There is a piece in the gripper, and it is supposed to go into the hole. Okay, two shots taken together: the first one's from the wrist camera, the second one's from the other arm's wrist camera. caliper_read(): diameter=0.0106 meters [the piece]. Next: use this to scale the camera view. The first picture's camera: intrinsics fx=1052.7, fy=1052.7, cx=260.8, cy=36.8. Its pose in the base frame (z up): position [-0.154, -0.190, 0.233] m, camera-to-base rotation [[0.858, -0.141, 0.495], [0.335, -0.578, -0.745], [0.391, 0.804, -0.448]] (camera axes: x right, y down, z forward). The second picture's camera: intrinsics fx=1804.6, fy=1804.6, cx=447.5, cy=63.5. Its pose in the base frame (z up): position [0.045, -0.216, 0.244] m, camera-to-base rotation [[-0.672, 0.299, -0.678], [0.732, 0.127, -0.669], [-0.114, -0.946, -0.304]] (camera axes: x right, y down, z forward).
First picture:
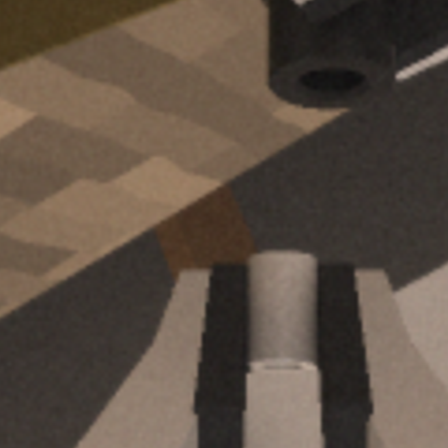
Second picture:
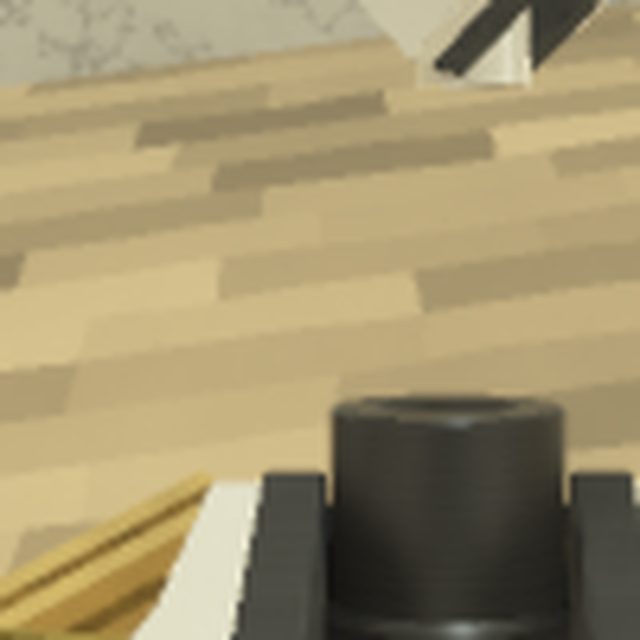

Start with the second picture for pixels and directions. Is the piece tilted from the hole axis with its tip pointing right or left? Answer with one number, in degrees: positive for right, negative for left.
1
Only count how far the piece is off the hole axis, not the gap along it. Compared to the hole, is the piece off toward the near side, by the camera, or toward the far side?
Toward the far side, 8.0 mm.
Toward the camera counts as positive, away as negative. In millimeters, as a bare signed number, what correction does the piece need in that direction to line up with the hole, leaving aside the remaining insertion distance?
8.0
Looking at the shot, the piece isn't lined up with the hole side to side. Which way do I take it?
Left
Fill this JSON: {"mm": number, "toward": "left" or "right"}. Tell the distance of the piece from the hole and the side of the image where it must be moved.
{"mm": 2.6, "toward": "left"}
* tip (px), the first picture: (282, 260)
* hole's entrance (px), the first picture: (332, 85)
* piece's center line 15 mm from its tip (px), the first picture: (282, 359)
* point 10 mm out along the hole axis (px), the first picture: (333, 141)
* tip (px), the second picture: (475, 87)
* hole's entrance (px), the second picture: (448, 405)
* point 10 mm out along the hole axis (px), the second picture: (448, 295)
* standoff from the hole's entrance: 29.6 mm
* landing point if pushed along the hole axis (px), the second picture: (475, 396)
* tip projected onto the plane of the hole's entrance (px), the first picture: (282, 86)
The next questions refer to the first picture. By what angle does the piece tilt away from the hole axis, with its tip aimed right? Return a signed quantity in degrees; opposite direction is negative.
0
